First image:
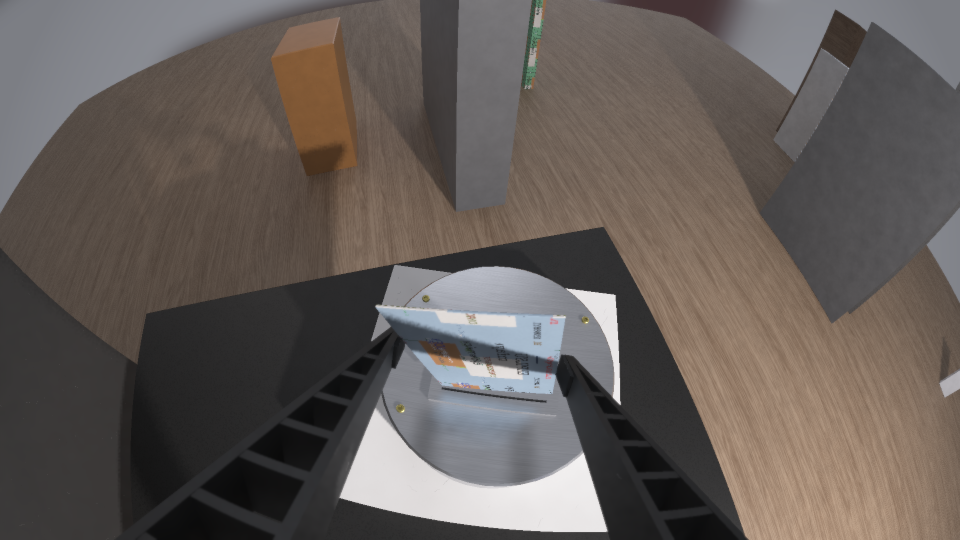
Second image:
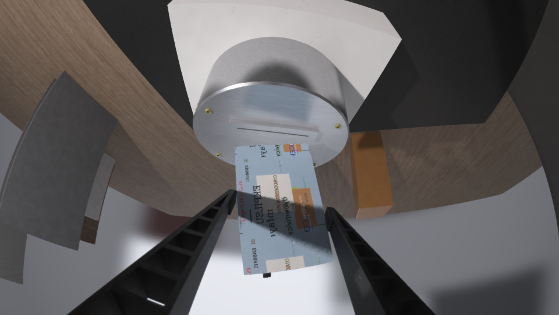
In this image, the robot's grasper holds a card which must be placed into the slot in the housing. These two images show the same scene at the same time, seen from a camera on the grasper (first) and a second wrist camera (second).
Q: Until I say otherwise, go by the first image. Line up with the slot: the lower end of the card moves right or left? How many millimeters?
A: 0 mm
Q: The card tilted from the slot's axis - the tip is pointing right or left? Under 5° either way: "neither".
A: right
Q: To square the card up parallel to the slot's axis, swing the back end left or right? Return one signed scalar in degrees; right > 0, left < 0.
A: 9.4
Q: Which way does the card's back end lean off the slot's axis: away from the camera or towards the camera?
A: towards
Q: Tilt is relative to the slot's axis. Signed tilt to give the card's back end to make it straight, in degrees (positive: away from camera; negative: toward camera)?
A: +5.0°
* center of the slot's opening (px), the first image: (494, 395)
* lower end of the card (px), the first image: (496, 389)
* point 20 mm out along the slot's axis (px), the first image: (497, 384)
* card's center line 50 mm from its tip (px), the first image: (482, 355)
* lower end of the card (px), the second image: (272, 145)
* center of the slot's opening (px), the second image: (273, 132)
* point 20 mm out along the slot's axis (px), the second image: (271, 155)
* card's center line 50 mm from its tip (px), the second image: (281, 212)
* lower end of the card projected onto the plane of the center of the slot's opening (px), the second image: (273, 132)
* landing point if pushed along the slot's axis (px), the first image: (494, 395)
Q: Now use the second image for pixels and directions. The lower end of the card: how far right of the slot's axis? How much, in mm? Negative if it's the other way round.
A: 0
